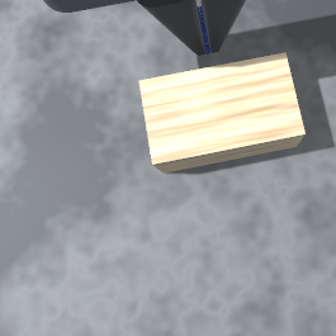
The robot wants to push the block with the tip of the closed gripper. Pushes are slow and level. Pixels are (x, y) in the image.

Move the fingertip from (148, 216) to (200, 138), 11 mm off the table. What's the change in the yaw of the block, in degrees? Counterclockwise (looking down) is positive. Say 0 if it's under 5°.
-17
